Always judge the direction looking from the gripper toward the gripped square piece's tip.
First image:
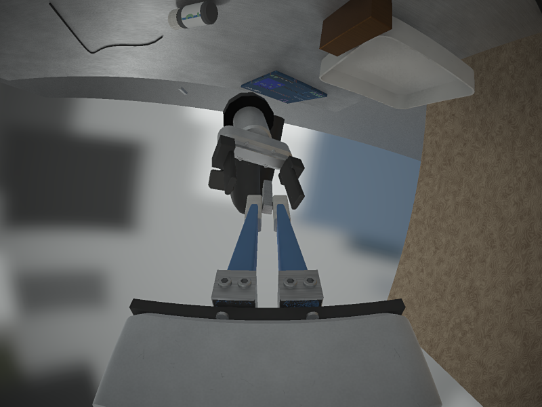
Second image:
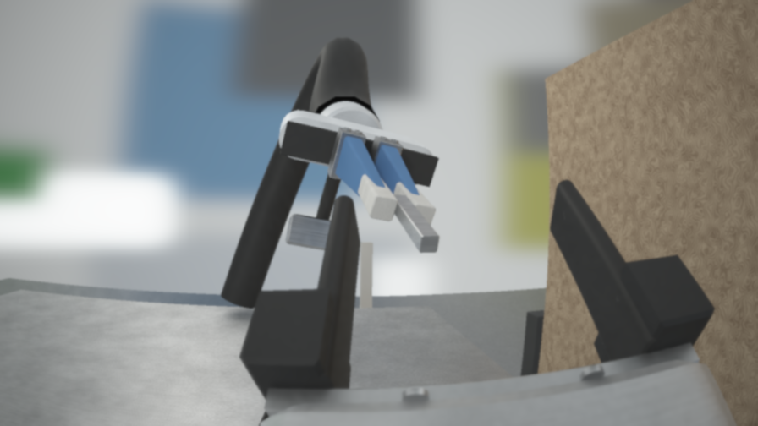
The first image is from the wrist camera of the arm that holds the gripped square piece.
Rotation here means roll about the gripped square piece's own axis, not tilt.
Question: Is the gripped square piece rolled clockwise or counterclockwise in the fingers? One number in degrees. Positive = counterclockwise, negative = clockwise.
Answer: -11
